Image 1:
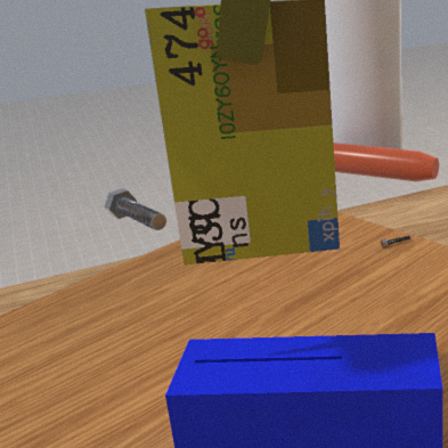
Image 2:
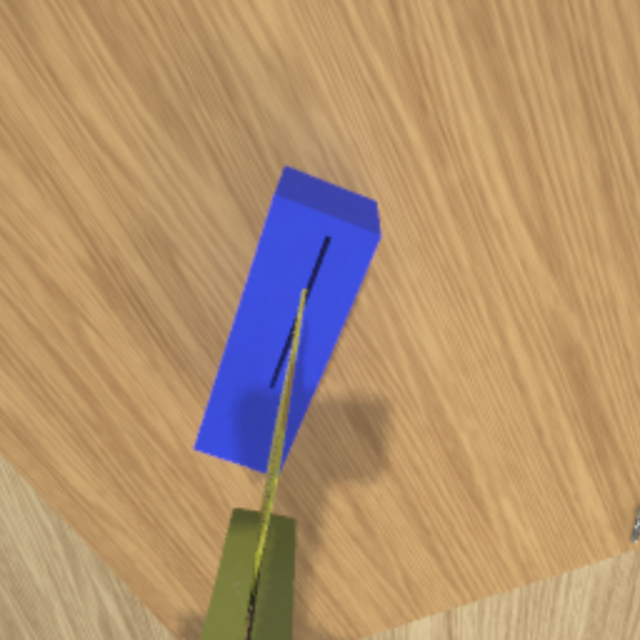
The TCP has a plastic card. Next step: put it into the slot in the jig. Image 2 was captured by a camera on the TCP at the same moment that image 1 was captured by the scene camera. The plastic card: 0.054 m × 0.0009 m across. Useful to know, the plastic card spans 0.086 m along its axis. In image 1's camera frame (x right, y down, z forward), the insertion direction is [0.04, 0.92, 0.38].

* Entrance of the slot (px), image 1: (267, 359)
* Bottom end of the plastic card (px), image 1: (262, 256)
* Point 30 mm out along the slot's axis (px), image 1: (260, 288)
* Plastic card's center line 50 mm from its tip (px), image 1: (248, 118)
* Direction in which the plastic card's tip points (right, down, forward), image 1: [0.04, 0.92, 0.38]
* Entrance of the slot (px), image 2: (297, 318)
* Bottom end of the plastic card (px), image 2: (285, 381)
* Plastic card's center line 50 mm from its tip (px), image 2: (269, 480)
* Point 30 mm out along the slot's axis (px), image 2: (291, 355)
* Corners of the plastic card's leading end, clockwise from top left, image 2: (301, 293), (305, 293), (272, 456), (269, 455)
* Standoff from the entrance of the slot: 42.8 mm
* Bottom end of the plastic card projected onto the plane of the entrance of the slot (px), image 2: (295, 324)
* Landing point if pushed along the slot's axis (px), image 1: (273, 359)
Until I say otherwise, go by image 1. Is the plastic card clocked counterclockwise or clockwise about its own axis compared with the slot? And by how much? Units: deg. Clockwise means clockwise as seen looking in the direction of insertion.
Counterclockwise, 9 degrees
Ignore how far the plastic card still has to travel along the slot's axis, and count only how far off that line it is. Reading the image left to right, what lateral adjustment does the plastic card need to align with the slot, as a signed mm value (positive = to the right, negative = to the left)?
-2.2 mm
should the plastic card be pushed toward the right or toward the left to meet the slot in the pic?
toward the left
